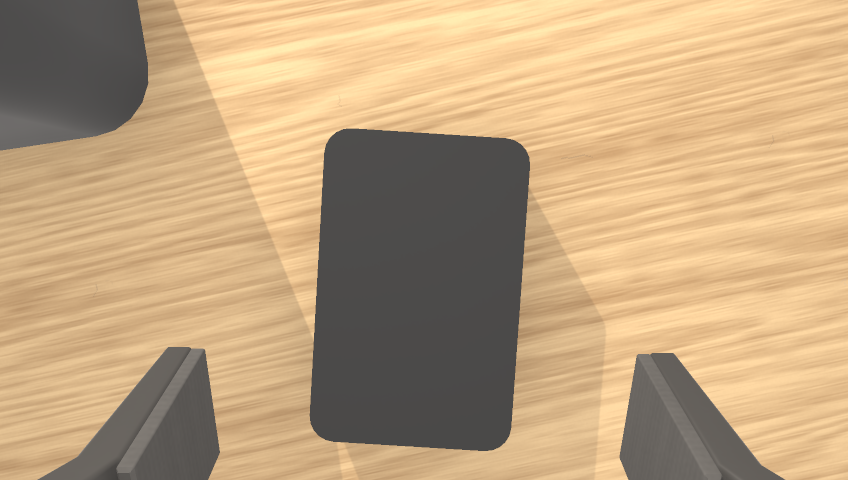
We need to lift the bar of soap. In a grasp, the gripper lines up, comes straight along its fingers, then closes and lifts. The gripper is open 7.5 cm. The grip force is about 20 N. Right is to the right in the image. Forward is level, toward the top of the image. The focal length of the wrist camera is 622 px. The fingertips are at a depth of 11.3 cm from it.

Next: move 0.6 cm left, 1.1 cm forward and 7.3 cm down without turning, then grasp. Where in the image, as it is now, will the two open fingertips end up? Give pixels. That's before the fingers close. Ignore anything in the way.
(274, 289) and (526, 292)

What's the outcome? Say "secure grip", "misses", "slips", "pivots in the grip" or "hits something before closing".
secure grip
